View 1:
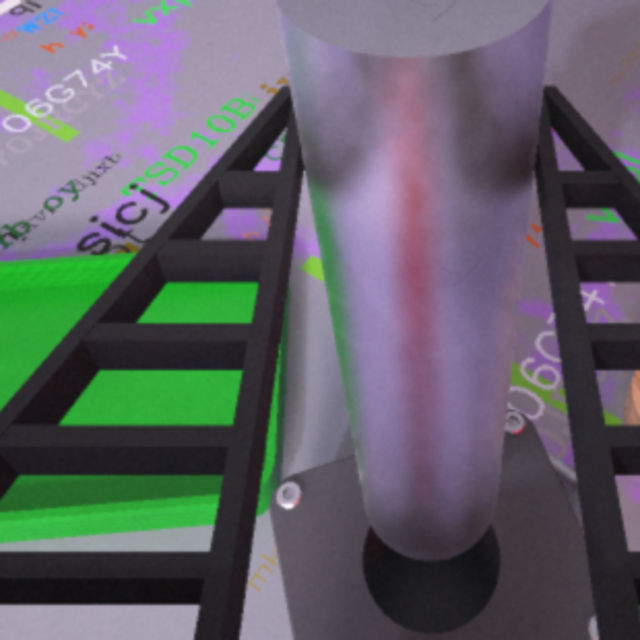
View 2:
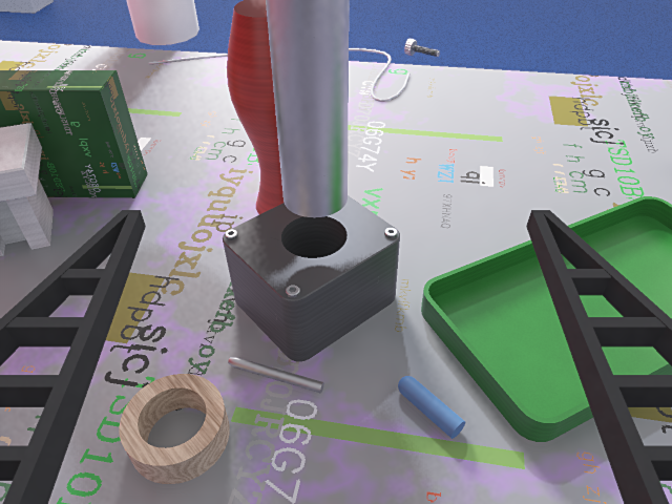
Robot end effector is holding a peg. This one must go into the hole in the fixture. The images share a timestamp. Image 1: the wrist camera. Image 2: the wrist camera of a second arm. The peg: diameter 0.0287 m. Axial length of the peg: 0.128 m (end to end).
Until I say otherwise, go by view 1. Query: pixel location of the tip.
[430, 489]

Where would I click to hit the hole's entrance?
[431, 555]

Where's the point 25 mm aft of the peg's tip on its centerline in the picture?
[428, 435]

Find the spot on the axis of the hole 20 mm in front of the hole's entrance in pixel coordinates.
[431, 522]

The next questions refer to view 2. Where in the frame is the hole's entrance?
[314, 235]

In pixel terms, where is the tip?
[315, 197]

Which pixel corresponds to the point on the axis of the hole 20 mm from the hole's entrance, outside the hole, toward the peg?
[312, 202]

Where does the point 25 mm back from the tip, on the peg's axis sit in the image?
[313, 149]

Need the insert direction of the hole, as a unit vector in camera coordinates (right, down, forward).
[0.02, 0.74, 0.67]

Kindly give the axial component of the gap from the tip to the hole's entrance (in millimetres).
26

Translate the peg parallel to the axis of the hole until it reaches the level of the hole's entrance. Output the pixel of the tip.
[318, 241]

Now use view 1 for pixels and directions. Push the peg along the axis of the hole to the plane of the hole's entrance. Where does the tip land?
[430, 534]

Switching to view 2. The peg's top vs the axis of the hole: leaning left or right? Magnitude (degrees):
1° right

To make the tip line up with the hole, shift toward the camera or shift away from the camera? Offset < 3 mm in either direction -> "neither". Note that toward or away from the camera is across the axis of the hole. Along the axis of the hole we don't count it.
Away

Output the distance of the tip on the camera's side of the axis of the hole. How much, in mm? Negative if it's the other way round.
4
